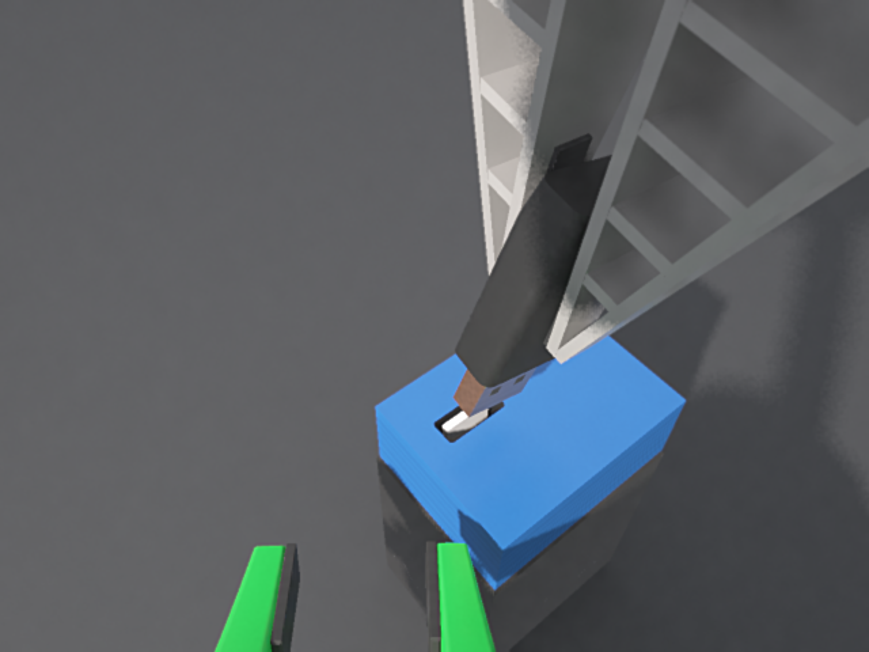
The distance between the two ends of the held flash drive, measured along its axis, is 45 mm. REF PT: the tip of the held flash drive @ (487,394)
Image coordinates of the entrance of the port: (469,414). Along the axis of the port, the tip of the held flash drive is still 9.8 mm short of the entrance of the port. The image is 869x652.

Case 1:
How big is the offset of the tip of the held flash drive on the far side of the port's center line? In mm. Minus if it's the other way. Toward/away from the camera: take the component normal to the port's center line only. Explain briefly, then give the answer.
Bottom at (487,394), port at (469,414)
Gap along the axis ≈ 9.8 mm
Pushed straight in, it lands at (483,426)
Its miss has a component of 9.9 px nearer to the camera
Scale that way ≈ 4.88 px/mm
Offset = 9.9 / 4.88 = 2.0 mm
Final answer: -2.0

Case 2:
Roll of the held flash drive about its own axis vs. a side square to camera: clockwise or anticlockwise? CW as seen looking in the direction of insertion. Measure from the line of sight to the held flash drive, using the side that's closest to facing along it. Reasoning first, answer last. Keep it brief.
Across its bottom, its midline runs from (479,384) to (495,405)
Square to the camera, that would run from (475,388) to (499,401)
So it's rolled about 28° clockwise
Final answer: Clockwise

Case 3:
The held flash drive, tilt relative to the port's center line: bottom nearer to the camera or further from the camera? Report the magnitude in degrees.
4° nearer

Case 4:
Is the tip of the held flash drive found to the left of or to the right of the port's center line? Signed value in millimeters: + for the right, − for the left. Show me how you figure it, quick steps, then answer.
Bottom at (487,394), port at (469,414)
Gap along the axis ≈ 9.8 mm
Pushed straight in, it lands at (483,426)
Its miss has a component of 15.4 px to the right
Scale that way ≈ 5.72 px/mm
Offset = 15.4 / 5.72 = 2.7 mm
Final answer: +2.7

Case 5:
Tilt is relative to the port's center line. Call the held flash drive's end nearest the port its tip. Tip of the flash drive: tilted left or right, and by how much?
Left by 15°

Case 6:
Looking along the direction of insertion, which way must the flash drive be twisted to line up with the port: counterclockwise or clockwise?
counterclockwise

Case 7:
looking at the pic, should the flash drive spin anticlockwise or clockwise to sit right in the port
anticlockwise

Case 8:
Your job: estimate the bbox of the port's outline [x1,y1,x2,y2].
[431, 386, 506, 444]

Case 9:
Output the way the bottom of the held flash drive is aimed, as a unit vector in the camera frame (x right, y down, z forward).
[-0.27, 0.63, 0.73]

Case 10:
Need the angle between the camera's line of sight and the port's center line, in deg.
32

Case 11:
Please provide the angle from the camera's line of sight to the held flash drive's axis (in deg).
40

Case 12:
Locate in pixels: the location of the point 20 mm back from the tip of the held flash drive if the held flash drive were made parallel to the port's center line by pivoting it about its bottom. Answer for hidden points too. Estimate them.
(496,317)
